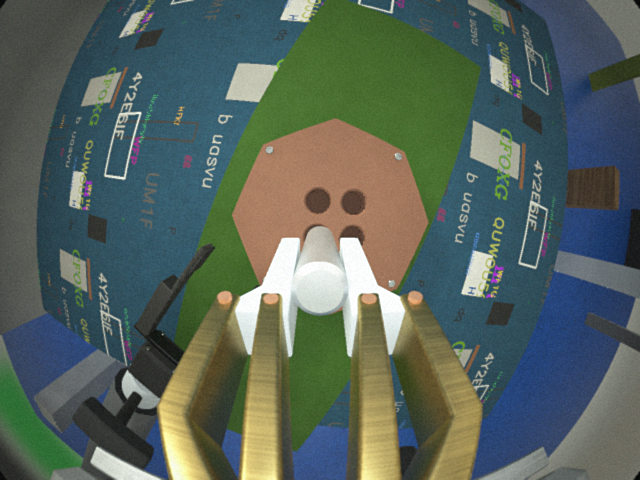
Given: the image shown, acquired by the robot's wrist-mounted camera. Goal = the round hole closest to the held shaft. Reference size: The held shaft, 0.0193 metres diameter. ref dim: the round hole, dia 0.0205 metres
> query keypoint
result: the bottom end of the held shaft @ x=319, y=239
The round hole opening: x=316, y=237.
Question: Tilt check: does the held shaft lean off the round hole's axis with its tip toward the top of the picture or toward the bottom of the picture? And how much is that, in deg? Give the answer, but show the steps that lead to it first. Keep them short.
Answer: Tip at x=319, y=239
50 mm back along its center line: x=319, y=257
If it were straight, that would be at x=321, y=251
The difference has a component of 5.7 px toward the bottom of the picture
At about 1.96 px/mm, that's 5.7 / 1.96 = 2.9 mm
Its rear end leans asin(2.9 / 50) = 3° that way, so its tip points toward the top of the picture
=> up, 3°
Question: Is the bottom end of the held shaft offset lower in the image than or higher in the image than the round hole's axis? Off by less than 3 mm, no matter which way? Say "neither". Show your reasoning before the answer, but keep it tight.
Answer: Tip at x=319, y=239, round hole at x=316, y=237
Gap along the axis ≈ 26.9 mm
Pushed straight in, it lands at x=319, y=235
Its miss has a component of 2.0 px toward the top of the picture
Scale that way ≈ 1.23 px/mm
Offset = 2.0 / 1.23 = 1.6 mm
=> neither
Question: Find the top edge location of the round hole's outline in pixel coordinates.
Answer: x=316, y=224
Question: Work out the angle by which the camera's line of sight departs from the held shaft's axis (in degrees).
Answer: 10°
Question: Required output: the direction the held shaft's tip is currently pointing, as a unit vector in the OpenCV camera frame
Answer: [0.00, -0.18, 0.98]
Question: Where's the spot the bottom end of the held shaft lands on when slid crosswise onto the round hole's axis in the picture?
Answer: x=316, y=241
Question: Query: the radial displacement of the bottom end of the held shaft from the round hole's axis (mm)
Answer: 2.7 mm
